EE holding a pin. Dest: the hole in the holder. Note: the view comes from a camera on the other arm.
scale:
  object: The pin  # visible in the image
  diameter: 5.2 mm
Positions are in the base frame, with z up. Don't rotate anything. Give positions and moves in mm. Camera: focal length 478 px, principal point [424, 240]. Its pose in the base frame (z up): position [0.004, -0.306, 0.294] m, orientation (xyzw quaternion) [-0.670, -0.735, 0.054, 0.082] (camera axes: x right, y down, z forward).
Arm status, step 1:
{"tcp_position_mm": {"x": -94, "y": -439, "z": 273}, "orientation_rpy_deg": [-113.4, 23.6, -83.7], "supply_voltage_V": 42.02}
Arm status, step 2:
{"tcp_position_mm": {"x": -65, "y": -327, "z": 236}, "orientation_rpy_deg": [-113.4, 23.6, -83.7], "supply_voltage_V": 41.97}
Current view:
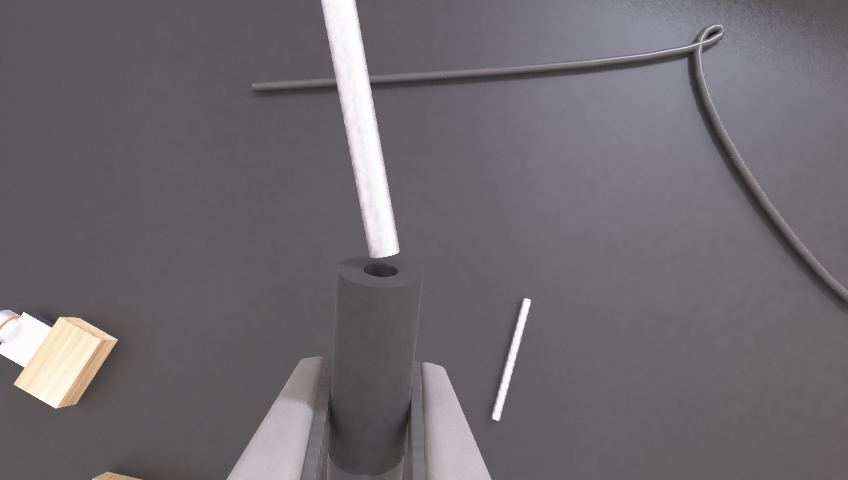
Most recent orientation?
[-113.4, 23.6, -83.7]
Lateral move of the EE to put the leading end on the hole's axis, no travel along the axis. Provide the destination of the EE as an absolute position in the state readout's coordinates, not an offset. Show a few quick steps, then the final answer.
Now at {"x": -65, "y": -327, "z": 236}
Move by {"x": 1, "y": 0, "z": 1}
x: -65 + 1 = -64
y: -327 + 0 = -327
z: 236 + 1 = 237
Answer: {"x": -64, "y": -327, "z": 237}
